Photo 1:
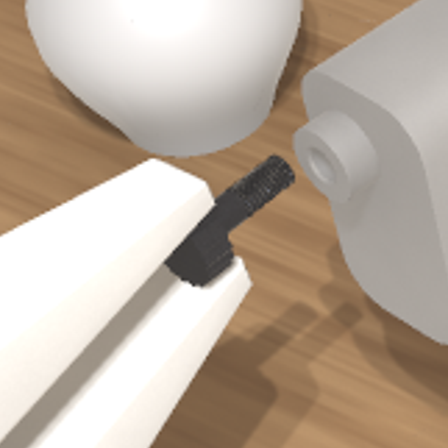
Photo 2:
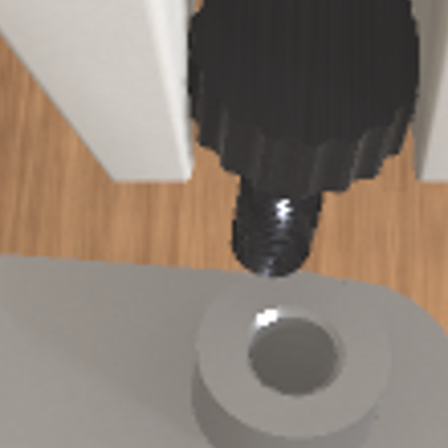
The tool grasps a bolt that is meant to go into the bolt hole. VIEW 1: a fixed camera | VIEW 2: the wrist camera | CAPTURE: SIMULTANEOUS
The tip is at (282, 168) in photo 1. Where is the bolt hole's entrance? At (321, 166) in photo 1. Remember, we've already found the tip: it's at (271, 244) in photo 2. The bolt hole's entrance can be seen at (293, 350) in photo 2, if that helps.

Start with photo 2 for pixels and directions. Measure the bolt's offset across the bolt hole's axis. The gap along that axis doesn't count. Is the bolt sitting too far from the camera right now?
Yes
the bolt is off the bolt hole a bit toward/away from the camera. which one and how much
away, 8.9 mm
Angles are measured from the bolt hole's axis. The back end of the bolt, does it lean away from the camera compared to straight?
No
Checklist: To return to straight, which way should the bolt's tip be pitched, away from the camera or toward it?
The tip should be pitched 5° toward the camera.
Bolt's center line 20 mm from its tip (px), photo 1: (218, 218)
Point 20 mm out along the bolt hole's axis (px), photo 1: (251, 213)
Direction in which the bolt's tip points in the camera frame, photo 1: [0.60, -0.61, 0.52]
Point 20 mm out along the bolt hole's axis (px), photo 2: (319, 232)
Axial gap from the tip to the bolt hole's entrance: 0.0041 m
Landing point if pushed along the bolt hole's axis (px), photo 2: (267, 267)
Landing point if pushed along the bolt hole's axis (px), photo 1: (296, 159)
